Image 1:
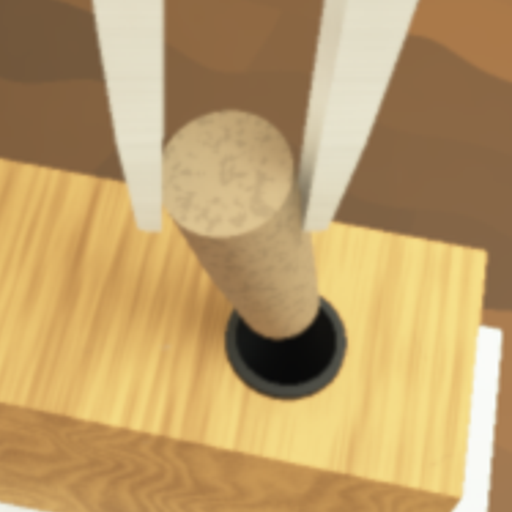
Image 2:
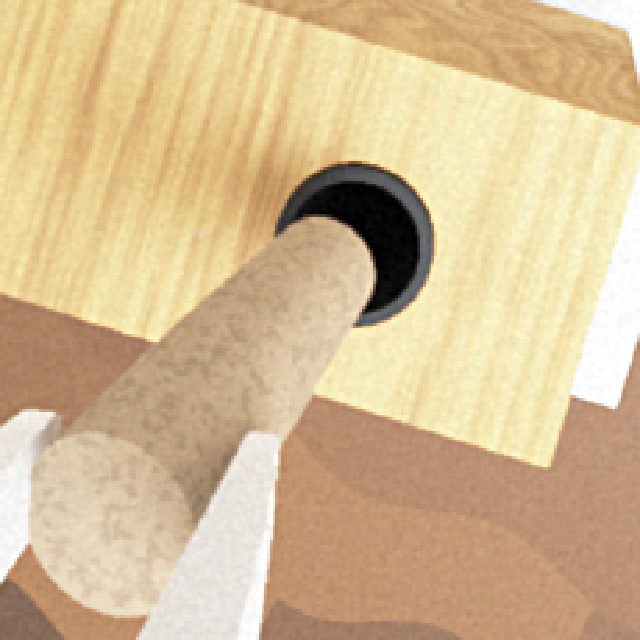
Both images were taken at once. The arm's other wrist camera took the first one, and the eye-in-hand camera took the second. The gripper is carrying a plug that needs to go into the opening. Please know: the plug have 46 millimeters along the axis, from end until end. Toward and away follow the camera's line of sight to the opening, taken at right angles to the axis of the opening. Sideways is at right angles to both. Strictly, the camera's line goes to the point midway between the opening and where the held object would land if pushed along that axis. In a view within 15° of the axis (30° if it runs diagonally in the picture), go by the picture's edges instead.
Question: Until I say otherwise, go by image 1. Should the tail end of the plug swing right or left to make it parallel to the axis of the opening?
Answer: right

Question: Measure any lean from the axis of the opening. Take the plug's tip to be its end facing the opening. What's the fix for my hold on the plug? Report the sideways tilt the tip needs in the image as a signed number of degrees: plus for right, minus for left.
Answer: -11°

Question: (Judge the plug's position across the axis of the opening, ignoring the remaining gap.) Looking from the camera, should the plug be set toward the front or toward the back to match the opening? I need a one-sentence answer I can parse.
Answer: It should be set toward the front.

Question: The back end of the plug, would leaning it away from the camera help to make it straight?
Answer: Yes

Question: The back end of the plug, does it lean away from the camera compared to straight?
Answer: No
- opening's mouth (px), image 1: [286, 338]
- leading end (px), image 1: [279, 299]
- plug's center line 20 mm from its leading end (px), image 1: [258, 252]
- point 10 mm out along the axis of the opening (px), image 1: [292, 310]
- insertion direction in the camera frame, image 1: [-0.02, 0.51, 0.86]
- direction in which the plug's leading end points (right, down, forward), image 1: [0.20, 0.39, 0.90]
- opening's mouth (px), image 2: [353, 247]
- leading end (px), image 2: [323, 268]
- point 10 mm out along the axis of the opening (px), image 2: [341, 279]
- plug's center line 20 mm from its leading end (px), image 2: [245, 361]
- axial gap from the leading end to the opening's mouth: 11 mm
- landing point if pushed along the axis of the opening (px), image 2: [338, 234]
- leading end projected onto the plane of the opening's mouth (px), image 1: [273, 329]

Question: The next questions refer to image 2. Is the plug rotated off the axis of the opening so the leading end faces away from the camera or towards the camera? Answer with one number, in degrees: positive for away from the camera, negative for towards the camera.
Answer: -11

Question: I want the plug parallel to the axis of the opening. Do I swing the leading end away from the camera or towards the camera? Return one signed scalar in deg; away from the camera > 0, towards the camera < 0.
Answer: 11
